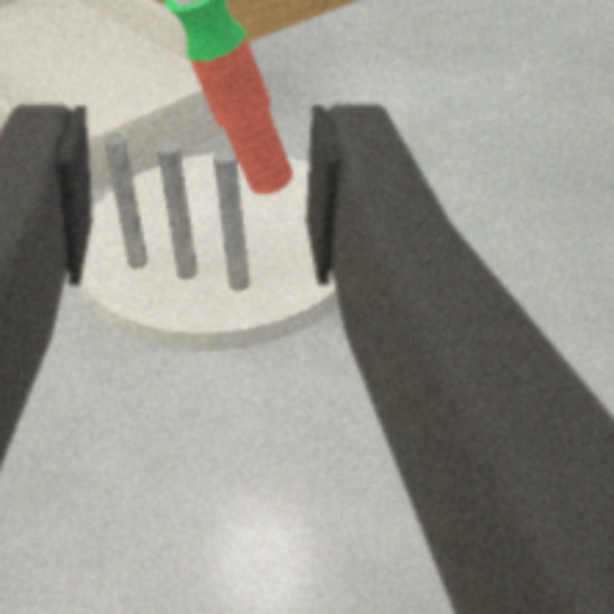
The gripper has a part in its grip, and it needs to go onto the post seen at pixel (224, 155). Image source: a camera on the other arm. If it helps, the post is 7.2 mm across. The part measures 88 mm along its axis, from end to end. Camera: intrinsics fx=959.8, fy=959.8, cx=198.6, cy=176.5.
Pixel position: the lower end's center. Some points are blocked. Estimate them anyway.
(271, 180)
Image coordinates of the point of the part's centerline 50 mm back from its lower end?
(209, 28)
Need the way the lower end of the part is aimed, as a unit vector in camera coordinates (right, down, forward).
[0.35, 0.77, 0.54]
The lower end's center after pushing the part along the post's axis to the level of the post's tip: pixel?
(272, 189)
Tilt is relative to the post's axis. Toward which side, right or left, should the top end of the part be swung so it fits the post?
right
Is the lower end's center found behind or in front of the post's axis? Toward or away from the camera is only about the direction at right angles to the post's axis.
in front
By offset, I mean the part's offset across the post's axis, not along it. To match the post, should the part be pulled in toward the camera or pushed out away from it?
Pushed out
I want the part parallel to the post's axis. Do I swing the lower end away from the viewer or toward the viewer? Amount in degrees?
toward, 1°
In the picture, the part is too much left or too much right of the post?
Too much right
